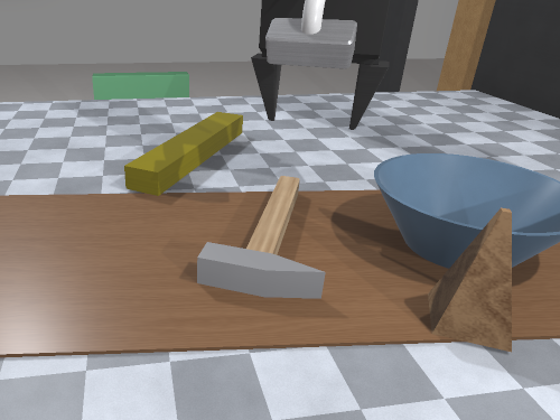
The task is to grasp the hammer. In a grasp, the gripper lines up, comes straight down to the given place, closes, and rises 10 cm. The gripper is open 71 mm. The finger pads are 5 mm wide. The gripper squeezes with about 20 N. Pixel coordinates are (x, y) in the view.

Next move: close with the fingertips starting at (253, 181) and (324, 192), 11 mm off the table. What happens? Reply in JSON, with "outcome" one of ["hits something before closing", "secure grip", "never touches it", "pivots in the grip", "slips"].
{"outcome": "pivots in the grip"}
